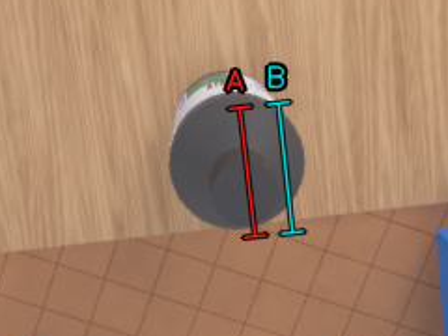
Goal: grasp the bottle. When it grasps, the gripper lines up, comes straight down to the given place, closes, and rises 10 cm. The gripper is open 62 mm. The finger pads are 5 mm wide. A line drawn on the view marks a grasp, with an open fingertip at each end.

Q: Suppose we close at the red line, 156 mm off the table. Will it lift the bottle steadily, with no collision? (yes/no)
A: yes
